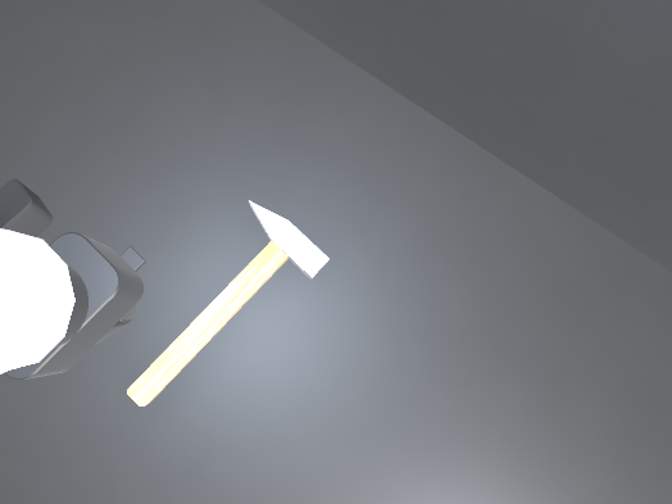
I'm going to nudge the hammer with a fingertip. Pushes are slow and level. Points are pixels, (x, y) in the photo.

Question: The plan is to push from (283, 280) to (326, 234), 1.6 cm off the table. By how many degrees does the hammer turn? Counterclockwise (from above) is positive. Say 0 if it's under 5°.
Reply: 37
